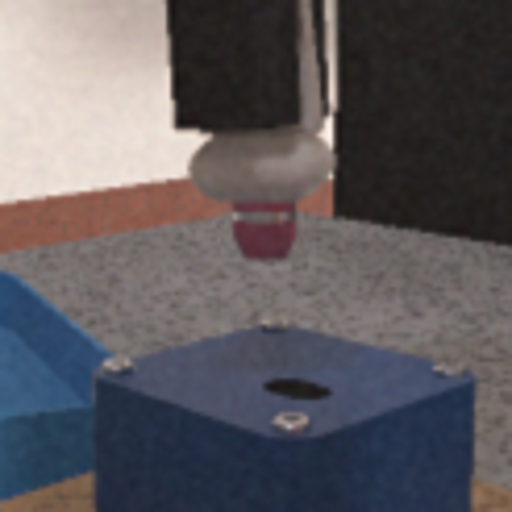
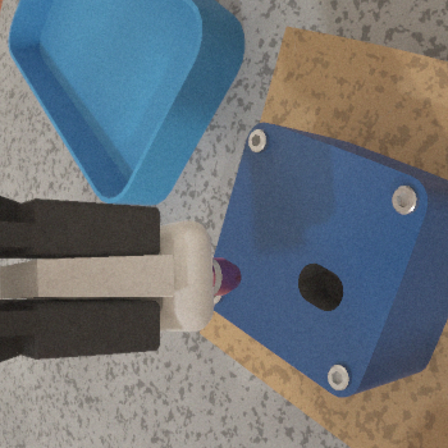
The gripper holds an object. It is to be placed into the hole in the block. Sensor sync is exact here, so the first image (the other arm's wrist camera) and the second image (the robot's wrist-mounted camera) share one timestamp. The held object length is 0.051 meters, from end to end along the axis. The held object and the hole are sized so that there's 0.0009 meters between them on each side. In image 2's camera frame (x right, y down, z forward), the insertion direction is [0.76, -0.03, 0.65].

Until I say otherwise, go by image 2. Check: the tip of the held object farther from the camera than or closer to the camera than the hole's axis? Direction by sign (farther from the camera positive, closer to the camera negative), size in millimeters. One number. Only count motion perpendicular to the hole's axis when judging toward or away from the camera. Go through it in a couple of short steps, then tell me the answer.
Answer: Image 2: tip at (228, 276), hole at (320, 287)
Image 1: tip at (265, 257), hole at (297, 389)
Let g be the gap along the axis, d the offset away from image 2's camera, and s the offset downward in image 2
s ≈ -3.7 mm
In image 2 it looks 20.7 mm out along the axis: 0.6 g + 0.8 d + 0.02 s = 20.7
In image 1 it looks 25.1 mm out along the axis: 0.95 g + 0.08 d - 0.29 s = 25.1
Solving: g = 24.7 mm, d = 7.5 mm
=> 7.5
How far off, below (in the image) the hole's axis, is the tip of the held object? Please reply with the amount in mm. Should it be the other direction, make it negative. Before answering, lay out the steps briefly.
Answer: Tip at (228, 276), hole at (320, 287)
Gap along the axis ≈ 24.5 mm
Pushed straight in, it lands at (295, 273)
Its miss has a component of 14.7 px up in the image
Scale that way ≈ 3.95 px/mm
Offset = 14.7 / 3.95 = 3.7 mm
=> -3.7
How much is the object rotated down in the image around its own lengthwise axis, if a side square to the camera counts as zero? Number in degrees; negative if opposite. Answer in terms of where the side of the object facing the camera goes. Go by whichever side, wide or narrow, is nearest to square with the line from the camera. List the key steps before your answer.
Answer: Across its tip, its midline runs from (227, 264) to (228, 289)
Square to the camera, that would run from (228, 264) to (228, 289)
So it's rolled about 2° up in the image
=> -2
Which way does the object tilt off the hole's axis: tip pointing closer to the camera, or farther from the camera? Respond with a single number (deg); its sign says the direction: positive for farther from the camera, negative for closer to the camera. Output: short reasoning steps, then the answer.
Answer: Tip at (228, 276)
50 mm back along its center line: (23, 280)
If it were straight, that would be at (27, 285)
The difference has a component of 4.4 px farther from the camera
At about 2.37 px/mm, that's 4.4 / 2.37 = 1.9 mm
Its back end leans asin(1.9 / 50) = 2° that way, so its tip points closer to the camera
=> -2
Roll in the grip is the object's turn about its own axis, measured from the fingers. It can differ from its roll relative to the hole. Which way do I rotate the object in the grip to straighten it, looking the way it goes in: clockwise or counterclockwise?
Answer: clockwise
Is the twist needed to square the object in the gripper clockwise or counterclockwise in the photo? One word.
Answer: clockwise
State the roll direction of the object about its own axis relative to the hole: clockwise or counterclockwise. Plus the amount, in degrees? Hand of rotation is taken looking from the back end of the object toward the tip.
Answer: 27° counterclockwise
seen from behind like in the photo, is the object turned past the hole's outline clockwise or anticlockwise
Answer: anticlockwise
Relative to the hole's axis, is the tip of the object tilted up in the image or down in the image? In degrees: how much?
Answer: 1° down
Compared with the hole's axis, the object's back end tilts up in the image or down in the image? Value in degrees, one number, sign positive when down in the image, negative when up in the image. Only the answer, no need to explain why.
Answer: -1
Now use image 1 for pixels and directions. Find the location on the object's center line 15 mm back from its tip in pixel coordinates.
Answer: (263, 181)
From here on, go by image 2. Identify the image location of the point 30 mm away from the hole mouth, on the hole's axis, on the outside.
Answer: (236, 293)
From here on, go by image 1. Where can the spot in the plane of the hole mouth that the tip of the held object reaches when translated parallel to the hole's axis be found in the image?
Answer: (265, 379)
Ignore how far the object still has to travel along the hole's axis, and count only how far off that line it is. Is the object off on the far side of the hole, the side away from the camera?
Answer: Yes
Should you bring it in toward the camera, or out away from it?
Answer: In toward the camera
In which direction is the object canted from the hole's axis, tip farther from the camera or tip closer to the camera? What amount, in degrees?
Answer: 2° closer
